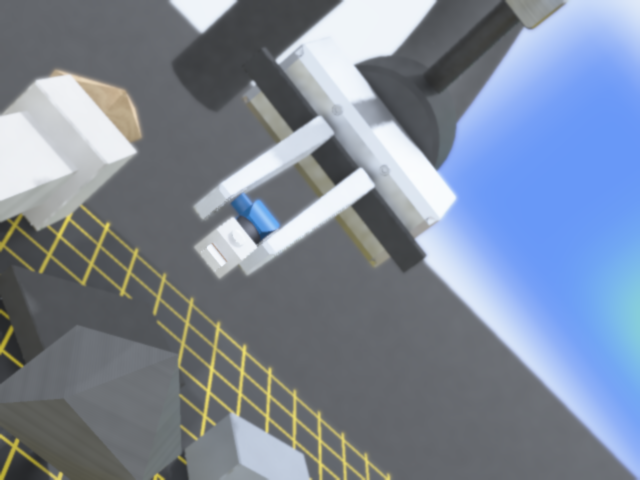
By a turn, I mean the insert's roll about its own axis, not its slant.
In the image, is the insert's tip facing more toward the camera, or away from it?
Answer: toward
